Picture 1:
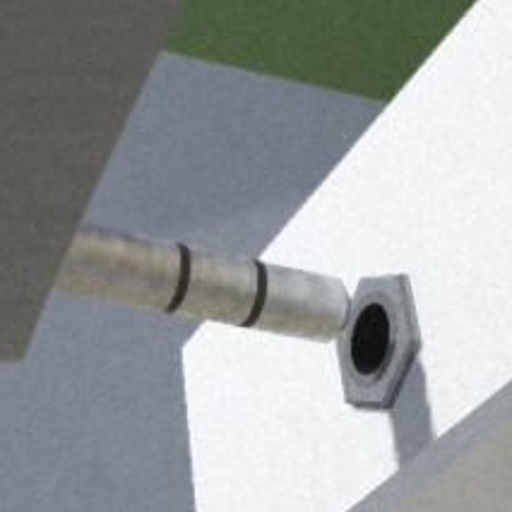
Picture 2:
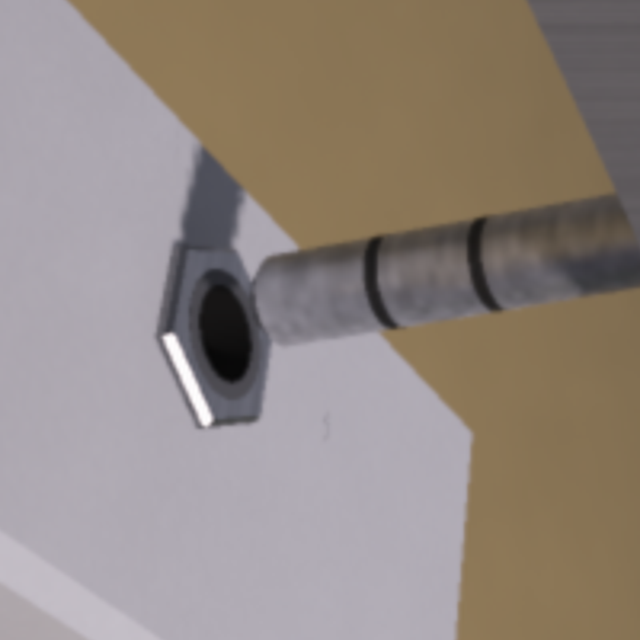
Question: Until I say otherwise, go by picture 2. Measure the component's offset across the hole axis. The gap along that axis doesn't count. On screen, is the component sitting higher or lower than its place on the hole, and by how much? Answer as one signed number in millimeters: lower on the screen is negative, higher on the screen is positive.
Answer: +2 mm
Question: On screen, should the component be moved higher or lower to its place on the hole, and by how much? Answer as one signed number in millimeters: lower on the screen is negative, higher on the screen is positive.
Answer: -2 mm
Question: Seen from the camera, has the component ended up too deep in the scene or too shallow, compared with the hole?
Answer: Too shallow
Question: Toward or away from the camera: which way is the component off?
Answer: Toward the camera
